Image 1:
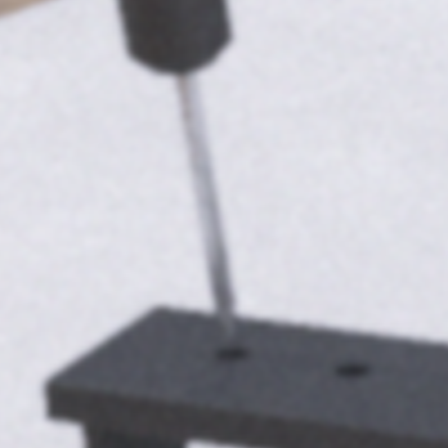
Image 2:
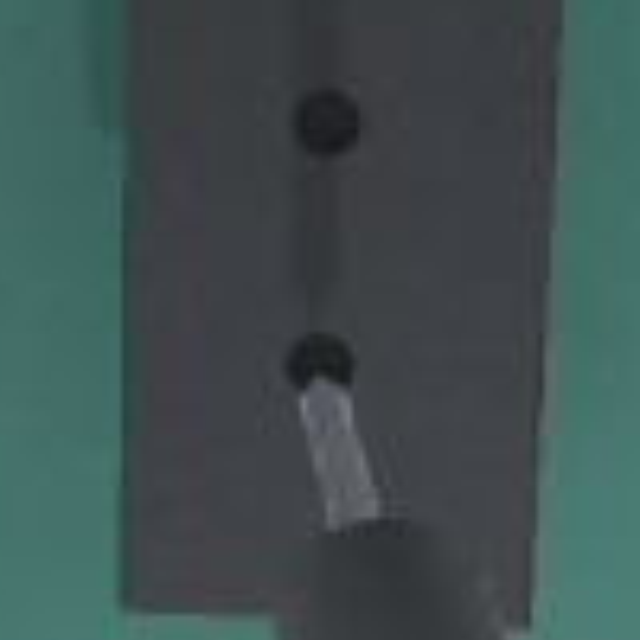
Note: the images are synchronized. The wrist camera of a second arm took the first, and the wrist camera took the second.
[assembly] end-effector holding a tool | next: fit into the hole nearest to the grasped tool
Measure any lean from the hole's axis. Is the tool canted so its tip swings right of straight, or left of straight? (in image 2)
Left
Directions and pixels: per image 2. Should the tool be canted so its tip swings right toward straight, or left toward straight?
Right
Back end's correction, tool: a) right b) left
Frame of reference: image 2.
b
